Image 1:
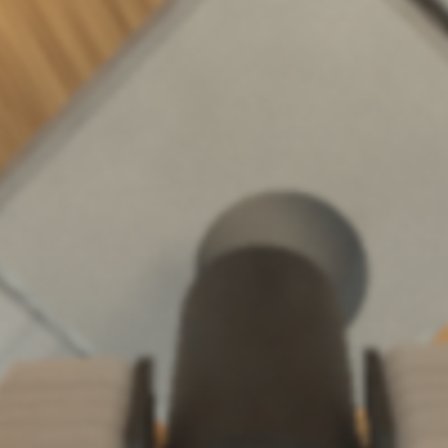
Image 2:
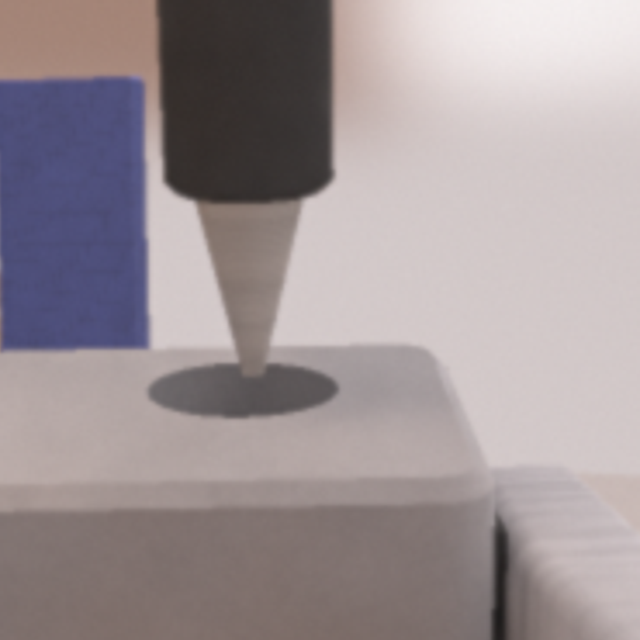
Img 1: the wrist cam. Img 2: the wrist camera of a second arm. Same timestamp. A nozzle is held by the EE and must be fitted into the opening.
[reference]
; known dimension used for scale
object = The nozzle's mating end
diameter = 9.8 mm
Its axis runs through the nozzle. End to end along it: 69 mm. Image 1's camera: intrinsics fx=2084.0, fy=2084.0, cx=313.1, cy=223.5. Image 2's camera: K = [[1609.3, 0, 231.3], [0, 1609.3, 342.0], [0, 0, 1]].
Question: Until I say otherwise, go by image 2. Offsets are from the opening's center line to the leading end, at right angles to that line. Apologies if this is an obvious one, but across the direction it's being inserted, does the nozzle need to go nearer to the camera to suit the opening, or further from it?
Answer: further
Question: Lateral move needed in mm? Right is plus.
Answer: -1.0 mm
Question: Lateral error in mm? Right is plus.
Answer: 1.0 mm
